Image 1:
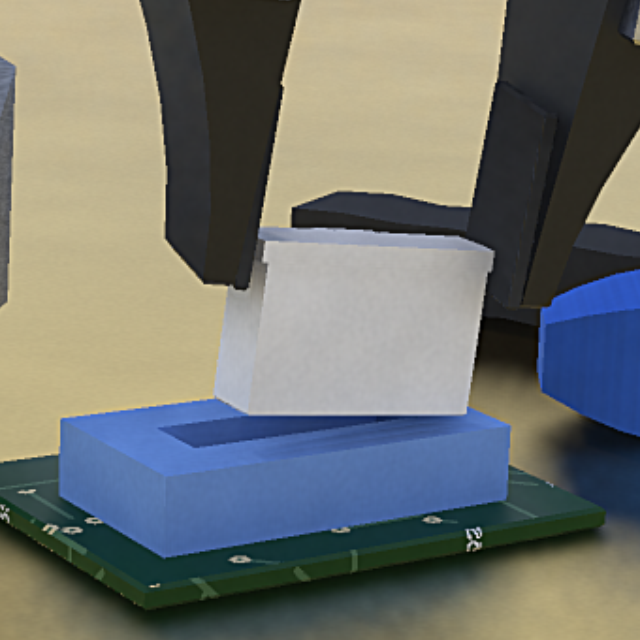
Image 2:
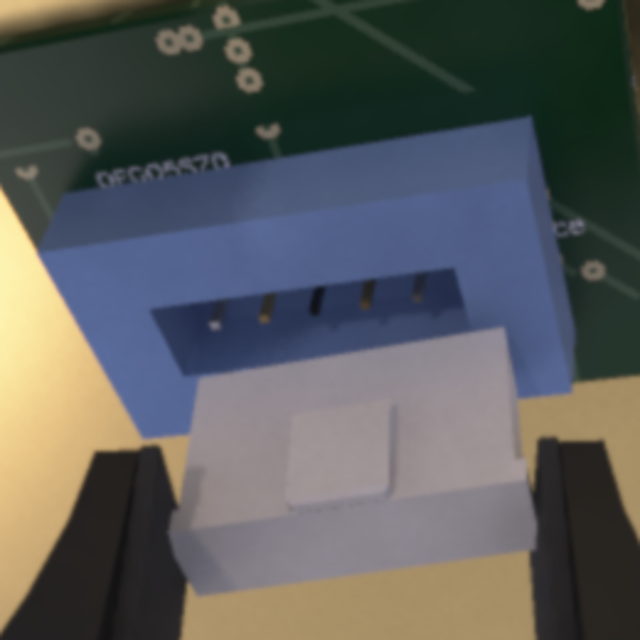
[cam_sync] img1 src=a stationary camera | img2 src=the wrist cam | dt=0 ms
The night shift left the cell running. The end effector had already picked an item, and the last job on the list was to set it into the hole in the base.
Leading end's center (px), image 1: (341,408)

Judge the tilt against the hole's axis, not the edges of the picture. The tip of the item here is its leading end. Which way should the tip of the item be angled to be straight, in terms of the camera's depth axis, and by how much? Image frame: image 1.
Away from the camera, 3.4°

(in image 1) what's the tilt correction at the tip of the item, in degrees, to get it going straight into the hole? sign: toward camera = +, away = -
-3.4°
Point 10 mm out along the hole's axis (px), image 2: (289,416)
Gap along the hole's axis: 2.2 mm
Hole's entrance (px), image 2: (311,325)

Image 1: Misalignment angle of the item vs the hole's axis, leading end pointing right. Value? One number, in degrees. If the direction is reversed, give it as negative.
-5.5
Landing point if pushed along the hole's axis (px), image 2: (362,363)

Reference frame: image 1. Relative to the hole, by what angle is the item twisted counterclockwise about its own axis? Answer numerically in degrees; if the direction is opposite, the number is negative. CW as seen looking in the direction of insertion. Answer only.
-2.2

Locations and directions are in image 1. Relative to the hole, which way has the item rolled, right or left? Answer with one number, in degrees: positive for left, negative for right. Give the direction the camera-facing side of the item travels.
2.2

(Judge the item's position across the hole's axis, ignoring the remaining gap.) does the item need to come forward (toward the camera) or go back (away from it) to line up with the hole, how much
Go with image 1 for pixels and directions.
back, 2.2 mm

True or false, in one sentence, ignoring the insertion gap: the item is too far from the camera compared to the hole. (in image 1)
False, it is not too far from the camera.
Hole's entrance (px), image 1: (289,422)
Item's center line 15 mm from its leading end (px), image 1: (363,254)
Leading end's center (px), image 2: (359,382)

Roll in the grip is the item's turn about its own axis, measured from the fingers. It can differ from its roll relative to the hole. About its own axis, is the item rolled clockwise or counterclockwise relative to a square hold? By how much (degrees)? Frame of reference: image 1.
Counterclockwise, 10.6°
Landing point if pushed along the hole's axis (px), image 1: (340,430)
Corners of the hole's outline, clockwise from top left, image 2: (148,308), (454,267), (475,341), (183,376)
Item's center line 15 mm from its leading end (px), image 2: (354,525)
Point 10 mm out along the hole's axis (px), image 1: (293,321)
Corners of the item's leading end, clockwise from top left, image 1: (212,398), (429,399), (465,417), (246,416)
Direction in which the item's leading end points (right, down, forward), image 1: [-0.16, 0.97, 0.16]

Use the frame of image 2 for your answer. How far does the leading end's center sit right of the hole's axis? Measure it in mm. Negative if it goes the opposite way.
4.6

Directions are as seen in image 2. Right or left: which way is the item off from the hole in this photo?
It's off to the right.
